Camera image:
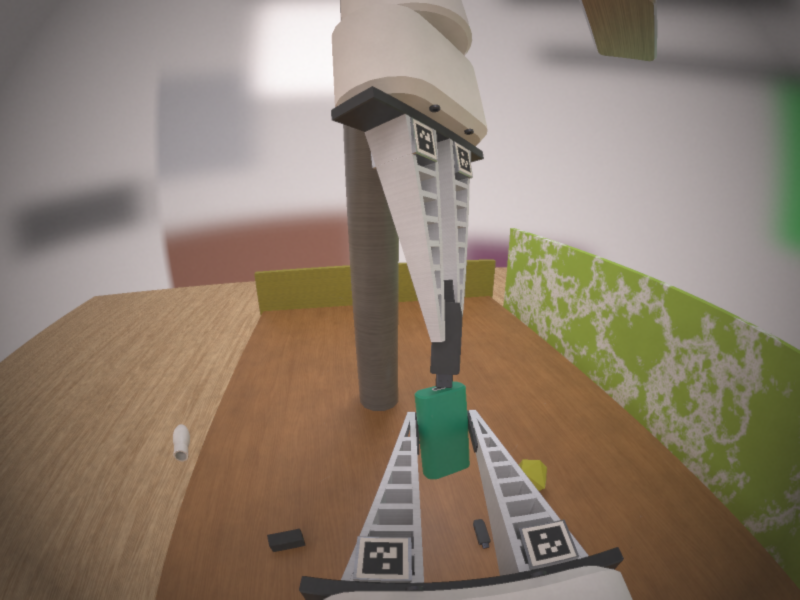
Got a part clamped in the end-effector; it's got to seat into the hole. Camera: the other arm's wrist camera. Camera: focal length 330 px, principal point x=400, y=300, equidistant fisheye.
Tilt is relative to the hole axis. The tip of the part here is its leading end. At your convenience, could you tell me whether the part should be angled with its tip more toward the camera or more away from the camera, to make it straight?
Away
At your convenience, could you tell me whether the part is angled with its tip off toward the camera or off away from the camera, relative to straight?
Toward
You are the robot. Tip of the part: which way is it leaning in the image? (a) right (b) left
b
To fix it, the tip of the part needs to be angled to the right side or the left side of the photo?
It needs to be angled to the right side.
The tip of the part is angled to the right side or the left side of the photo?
It is angled to the left side.
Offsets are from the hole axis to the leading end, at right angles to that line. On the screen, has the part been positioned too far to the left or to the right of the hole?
It has been positioned too far to the right.
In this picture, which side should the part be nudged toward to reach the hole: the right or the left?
It should be nudged toward the left.
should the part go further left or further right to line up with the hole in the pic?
further left
